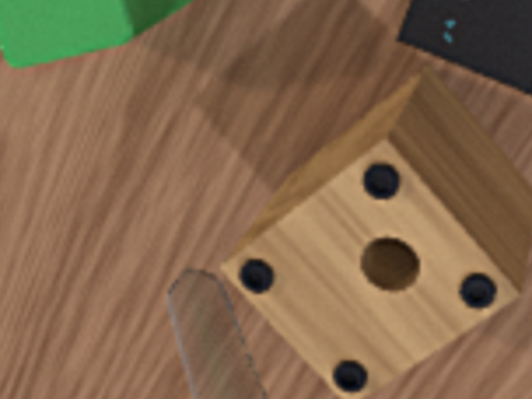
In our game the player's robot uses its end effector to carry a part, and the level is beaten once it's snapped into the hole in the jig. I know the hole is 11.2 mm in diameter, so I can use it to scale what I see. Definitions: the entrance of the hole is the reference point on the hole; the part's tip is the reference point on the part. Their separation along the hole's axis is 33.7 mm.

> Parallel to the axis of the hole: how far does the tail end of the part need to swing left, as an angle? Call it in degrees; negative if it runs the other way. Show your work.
Tip at x=188, y=273
30 mm back along its center line: x=222, y=375
If it were straight, that would be at x=110, y=374
The difference has a component of 101.2 px right
At about 6.92 px/mm, that's 101.2 / 6.92 = 14.6 mm
Its tail end leans asin(14.6 / 30) = 29° that way, so its tip points left
=> 29

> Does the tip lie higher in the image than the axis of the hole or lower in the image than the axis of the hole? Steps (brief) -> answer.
Tip at x=188, y=273, hole at x=390, y=264
Gap along the axis ≈ 33.7 mm
Pushed straight in, it lands at x=254, y=190
Its miss has a component of 66.2 px toward the top of the picture
Scale that way ≈ 5.0 px/mm
Offset = 66.2 / 5.0 = 13.2 mm
=> higher

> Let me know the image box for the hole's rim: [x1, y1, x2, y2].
[360, 236, 420, 291]

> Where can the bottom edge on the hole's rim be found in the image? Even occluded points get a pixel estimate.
x=391, y=291

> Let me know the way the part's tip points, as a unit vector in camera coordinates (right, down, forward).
[-0.37, -0.37, 0.85]

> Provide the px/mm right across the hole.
5.4

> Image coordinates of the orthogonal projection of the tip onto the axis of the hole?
x=347, y=360
